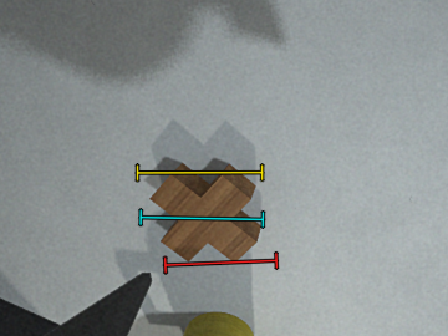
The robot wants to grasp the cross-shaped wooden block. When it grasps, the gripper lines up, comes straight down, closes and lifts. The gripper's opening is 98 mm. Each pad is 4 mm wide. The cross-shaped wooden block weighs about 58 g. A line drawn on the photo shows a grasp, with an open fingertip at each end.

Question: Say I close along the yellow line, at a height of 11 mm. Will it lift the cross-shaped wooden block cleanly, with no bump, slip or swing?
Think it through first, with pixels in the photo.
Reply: Open fingertips: [137, 172] and [262, 172]
Way in: clear.
The fingers overlap it by 14 mm from their tips.
They meet a corner or a slope.
That's too steep for friction to hold.
Answer: No
